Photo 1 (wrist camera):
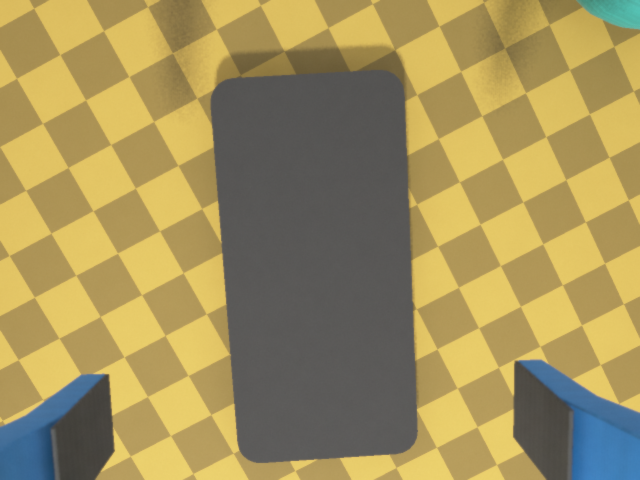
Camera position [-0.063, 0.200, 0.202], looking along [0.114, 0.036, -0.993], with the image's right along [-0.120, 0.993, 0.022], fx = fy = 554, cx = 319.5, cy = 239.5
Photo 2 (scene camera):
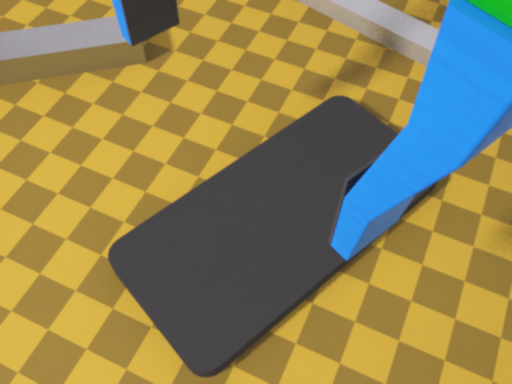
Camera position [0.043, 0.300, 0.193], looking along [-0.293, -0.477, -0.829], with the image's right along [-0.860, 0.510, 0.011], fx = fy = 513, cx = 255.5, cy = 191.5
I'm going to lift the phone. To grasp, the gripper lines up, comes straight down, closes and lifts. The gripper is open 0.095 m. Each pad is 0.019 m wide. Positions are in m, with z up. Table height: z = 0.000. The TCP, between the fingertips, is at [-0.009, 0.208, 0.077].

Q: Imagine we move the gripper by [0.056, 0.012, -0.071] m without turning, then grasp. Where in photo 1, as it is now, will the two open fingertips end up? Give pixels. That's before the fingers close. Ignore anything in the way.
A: [200, 477] and [452, 468]

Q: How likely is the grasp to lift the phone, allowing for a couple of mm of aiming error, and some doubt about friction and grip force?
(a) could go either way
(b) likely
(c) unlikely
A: c

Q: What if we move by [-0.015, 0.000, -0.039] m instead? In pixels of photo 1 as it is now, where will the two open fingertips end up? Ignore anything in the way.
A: [161, 311] and [473, 302]

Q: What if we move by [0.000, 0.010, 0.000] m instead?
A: [156, 417] and [555, 403]

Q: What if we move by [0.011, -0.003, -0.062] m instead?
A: [164, 366] and [436, 358]

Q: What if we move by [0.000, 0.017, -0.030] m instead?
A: [207, 374] and [531, 363]

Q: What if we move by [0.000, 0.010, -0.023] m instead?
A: [177, 379] and [517, 368]
